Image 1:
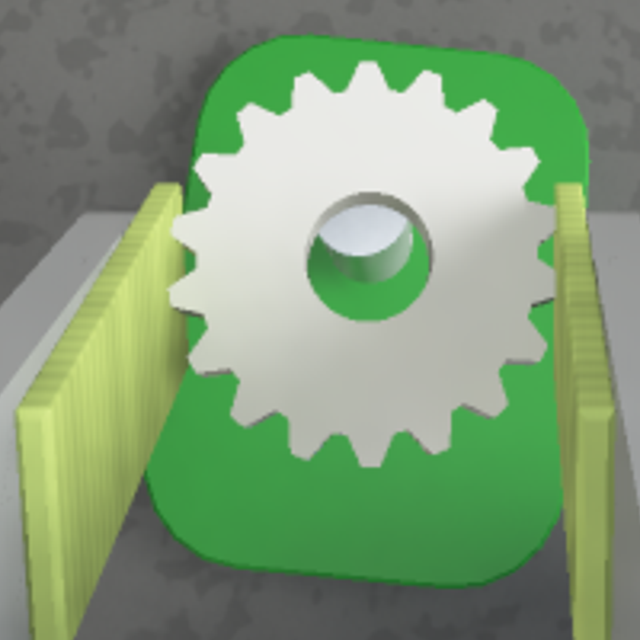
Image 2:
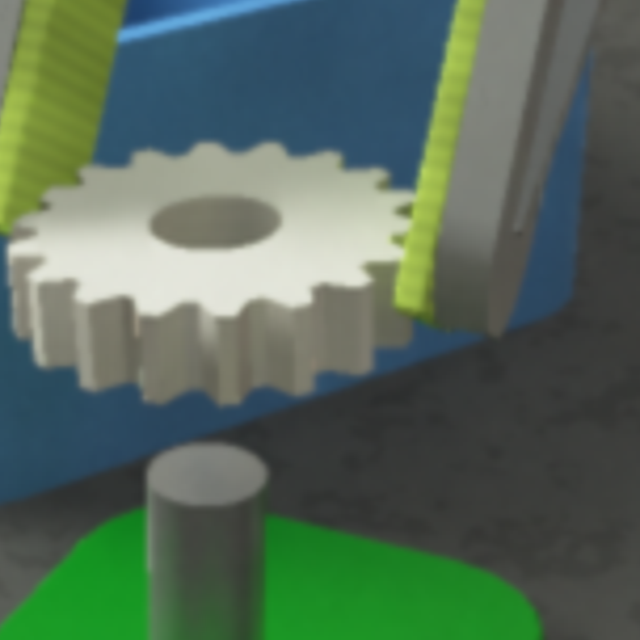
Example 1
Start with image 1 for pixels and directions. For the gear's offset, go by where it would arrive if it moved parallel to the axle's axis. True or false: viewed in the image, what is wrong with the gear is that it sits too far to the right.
True
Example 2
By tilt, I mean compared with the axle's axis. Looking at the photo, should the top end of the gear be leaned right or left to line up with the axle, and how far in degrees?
Left, 3°
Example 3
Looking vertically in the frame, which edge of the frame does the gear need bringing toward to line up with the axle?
The top edge
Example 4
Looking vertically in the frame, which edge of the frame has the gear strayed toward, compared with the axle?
The bottom edge
